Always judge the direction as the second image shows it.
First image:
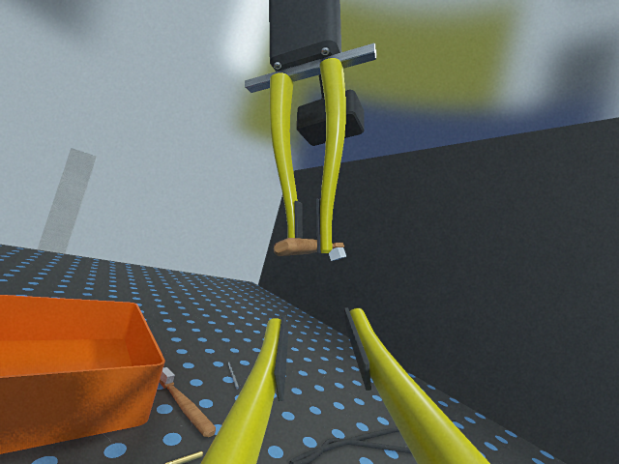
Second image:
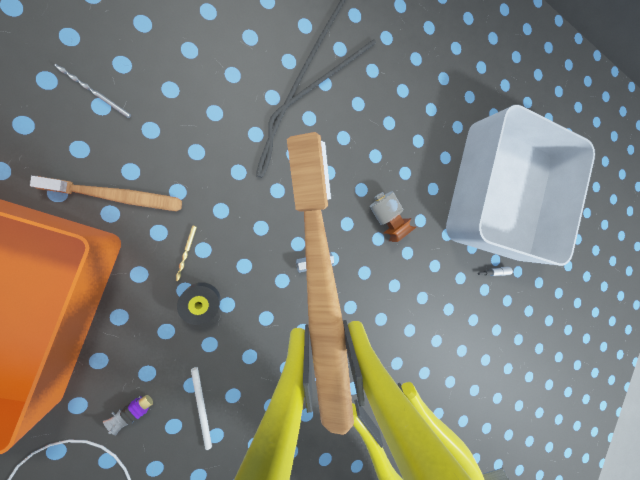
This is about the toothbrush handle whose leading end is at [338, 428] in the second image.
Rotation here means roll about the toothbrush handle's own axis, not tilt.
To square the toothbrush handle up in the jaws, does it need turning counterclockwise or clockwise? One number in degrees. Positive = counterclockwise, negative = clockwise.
18
